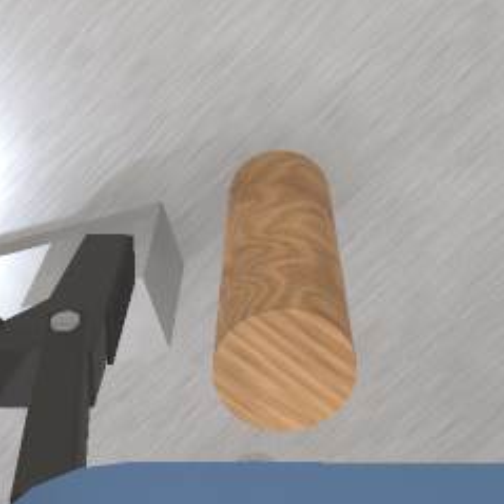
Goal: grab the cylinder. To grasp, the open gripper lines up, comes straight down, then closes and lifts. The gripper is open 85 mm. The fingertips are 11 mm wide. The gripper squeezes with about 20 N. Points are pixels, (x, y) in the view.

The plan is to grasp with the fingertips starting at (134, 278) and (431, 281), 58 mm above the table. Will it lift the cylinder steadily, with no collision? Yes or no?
Yes
